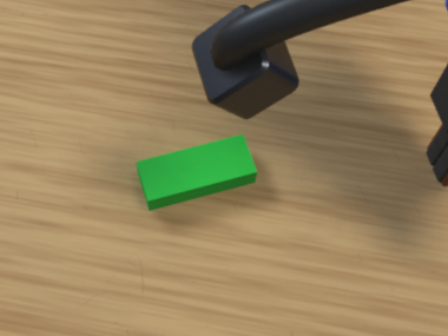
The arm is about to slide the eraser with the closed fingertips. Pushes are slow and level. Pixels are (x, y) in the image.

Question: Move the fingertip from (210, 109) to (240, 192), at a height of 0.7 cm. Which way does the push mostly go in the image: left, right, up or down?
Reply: down

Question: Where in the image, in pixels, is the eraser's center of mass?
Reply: (196, 172)

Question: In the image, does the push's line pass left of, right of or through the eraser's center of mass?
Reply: Right of it

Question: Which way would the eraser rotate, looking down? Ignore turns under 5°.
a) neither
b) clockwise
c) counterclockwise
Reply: b
